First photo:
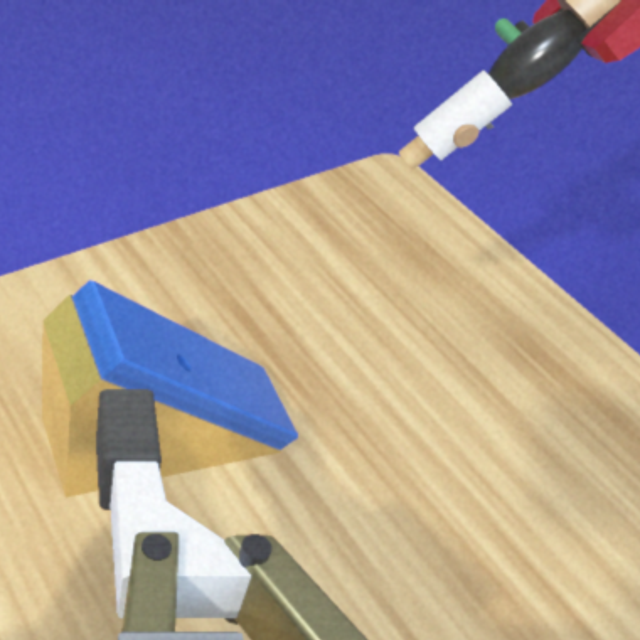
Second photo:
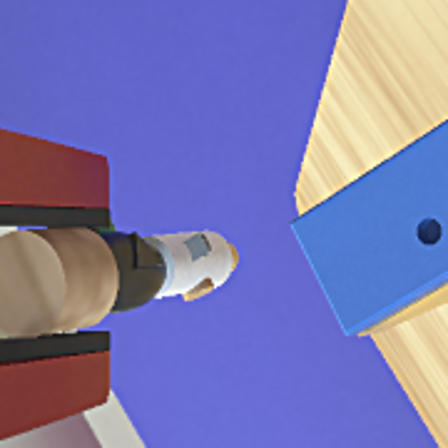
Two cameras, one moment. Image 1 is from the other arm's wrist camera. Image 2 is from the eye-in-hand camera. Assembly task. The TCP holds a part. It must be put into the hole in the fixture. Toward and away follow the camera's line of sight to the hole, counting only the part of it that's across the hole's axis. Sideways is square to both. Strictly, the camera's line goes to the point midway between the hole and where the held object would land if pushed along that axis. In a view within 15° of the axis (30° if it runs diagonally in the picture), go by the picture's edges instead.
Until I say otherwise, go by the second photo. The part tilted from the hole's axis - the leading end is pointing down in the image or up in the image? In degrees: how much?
Up, 2.0 degrees

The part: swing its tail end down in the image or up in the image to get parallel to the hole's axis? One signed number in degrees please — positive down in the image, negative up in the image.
-2.0
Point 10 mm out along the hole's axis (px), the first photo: x=213, y=339
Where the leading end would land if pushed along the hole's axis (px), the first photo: x=170, y=356
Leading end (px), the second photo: x=225, y=257

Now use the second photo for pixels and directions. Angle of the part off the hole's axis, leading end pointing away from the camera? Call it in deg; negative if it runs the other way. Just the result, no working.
0.4
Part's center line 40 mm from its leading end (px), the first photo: x=598, y=6

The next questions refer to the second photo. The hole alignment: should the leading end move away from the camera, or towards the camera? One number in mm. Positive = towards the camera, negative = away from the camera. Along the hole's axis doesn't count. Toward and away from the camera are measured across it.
4.9

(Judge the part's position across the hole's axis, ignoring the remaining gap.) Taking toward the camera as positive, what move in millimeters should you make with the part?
4.9 mm
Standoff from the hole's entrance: 67.9 mm
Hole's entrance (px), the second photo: x=429, y=231
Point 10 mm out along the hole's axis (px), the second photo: x=408, y=232
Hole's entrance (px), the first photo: x=184, y=363
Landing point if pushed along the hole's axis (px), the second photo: x=407, y=244
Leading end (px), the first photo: x=405, y=160
